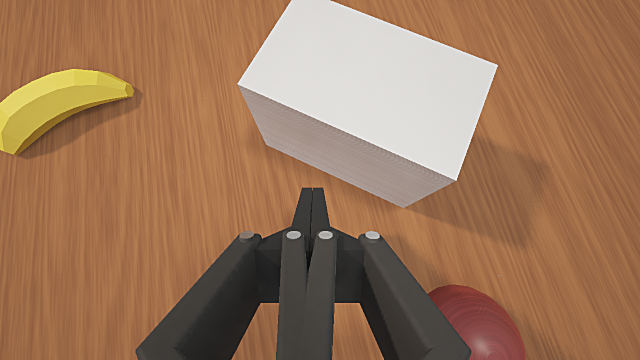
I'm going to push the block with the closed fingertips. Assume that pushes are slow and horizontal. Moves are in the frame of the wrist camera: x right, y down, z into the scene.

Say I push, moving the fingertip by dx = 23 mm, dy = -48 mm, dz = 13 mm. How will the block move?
It slides along with almost no turn.

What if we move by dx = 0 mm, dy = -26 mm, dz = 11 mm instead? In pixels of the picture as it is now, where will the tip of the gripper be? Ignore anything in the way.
[313, 156]

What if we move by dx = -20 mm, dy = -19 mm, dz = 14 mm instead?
[276, 170]
